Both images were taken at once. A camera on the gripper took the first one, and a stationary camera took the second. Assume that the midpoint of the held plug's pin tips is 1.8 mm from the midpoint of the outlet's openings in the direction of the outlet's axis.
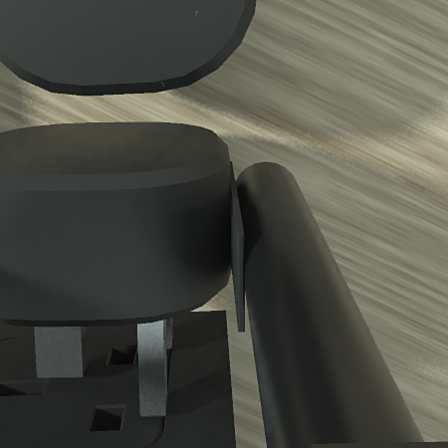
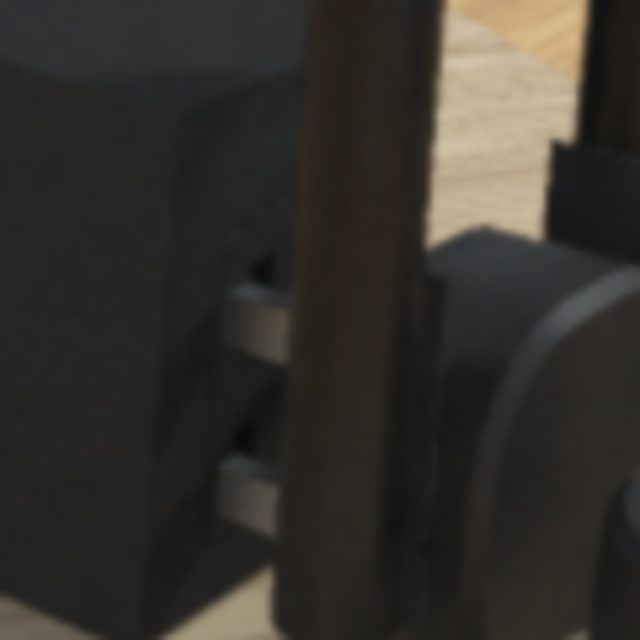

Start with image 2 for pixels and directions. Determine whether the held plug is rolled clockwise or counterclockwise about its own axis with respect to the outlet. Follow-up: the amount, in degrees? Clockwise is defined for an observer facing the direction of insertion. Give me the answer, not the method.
0.0 degrees

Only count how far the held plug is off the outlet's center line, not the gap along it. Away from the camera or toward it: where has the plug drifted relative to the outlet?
Toward it

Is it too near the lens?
Yes

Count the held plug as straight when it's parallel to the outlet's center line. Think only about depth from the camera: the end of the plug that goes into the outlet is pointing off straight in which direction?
Away from the camera

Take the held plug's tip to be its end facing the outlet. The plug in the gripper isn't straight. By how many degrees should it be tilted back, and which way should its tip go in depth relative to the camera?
2.4°, tip toward the camera

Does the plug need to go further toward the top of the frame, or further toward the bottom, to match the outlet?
Further toward the top

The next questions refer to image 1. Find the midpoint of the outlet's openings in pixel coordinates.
(61, 385)

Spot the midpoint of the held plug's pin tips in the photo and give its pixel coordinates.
(104, 373)

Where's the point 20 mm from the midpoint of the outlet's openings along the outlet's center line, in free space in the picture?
(54, 276)

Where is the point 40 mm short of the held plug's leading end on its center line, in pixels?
(95, 152)

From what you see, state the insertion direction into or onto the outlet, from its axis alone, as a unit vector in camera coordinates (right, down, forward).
[0.04, 0.99, 0.12]

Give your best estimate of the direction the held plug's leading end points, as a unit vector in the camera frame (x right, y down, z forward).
[0.02, 0.99, 0.15]

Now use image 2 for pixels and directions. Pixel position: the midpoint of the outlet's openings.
(296, 346)

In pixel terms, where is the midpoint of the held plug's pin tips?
(274, 373)

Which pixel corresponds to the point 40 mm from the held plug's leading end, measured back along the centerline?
(572, 475)

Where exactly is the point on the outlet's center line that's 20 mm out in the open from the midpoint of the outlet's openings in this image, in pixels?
(439, 397)

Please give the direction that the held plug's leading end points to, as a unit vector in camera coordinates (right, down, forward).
[-0.77, -0.24, 0.60]

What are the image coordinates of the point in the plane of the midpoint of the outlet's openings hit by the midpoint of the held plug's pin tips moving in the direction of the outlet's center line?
(261, 368)

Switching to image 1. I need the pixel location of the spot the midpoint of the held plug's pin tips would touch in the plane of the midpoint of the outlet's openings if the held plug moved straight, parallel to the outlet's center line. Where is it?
(105, 383)

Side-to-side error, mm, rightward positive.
7.6 mm
